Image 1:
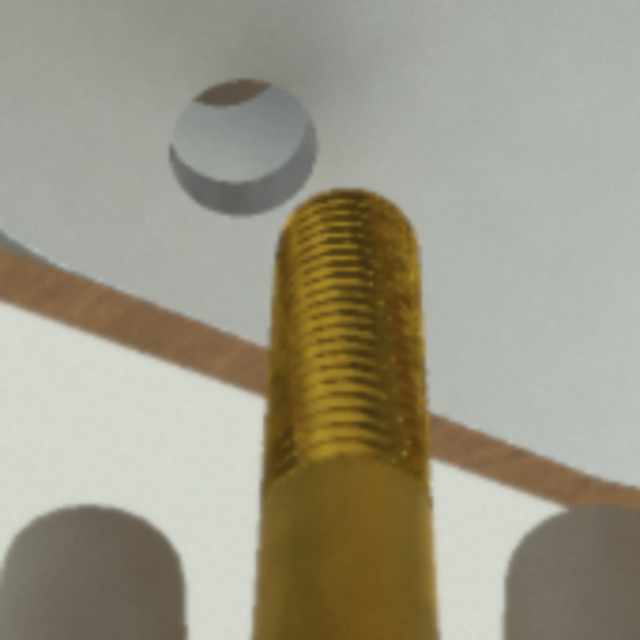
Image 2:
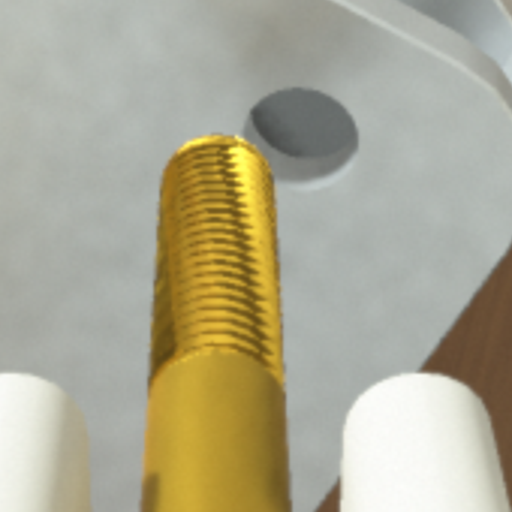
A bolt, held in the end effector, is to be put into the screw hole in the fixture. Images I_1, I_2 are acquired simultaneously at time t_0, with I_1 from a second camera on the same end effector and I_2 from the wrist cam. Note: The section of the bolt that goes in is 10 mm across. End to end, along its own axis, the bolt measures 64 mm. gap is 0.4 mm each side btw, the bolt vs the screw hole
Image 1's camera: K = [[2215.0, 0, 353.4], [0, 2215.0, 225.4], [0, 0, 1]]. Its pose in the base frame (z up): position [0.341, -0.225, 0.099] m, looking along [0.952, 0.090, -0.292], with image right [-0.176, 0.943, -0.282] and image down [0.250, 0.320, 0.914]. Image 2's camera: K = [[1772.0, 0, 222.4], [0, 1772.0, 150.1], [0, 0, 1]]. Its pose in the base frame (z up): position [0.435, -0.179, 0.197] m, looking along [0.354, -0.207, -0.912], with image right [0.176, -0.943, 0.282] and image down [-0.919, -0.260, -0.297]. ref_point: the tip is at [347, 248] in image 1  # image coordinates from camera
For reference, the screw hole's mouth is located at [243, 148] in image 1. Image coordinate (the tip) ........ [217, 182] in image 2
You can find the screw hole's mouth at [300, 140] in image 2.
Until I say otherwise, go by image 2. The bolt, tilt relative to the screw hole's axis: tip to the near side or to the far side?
Far side
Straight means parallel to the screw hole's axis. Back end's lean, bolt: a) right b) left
a
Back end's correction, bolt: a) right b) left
b
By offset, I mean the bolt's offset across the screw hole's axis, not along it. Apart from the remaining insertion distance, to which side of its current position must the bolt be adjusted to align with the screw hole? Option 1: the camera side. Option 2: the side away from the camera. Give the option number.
2
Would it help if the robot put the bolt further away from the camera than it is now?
Yes
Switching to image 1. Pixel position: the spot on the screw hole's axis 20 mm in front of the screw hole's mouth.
[269, 270]
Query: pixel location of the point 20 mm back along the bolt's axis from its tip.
[346, 401]
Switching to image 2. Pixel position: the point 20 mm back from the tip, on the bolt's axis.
[217, 306]
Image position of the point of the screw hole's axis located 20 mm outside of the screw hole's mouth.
[278, 254]
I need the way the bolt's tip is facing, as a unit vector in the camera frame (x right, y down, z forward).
[0.00, -0.46, 0.89]
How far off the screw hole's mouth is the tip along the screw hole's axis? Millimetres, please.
12.8 mm
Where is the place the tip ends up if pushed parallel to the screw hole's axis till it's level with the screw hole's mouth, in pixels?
[235, 114]
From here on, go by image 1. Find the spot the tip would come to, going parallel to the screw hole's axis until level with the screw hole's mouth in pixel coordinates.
[326, 173]
